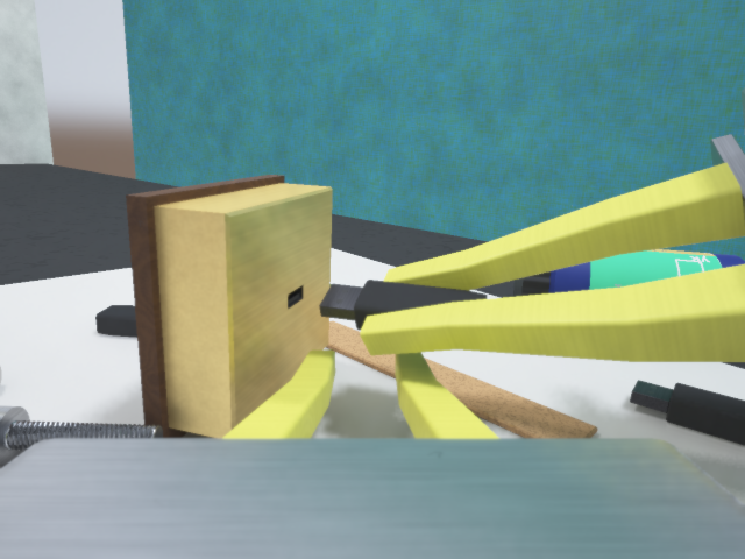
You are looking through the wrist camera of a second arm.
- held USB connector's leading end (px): [326, 299]
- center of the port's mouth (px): [295, 296]
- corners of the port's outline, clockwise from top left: [287, 294], [303, 284], [303, 298], [287, 309]
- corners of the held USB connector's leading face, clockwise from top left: [332, 283], [333, 293], [320, 316], [318, 305]
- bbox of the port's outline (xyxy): [287, 284, 303, 309]
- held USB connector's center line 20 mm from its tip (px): [386, 307]
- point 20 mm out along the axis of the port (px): [352, 304]
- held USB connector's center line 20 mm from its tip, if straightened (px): [386, 307]
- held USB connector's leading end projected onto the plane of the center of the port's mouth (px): [291, 294]

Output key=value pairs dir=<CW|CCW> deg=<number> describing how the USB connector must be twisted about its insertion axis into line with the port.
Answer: dir=CW deg=21

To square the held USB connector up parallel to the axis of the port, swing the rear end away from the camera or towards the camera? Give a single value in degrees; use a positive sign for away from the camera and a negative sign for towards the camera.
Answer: 1

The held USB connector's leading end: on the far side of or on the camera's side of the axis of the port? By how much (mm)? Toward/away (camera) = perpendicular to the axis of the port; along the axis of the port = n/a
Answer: camera's side, 3.9 mm
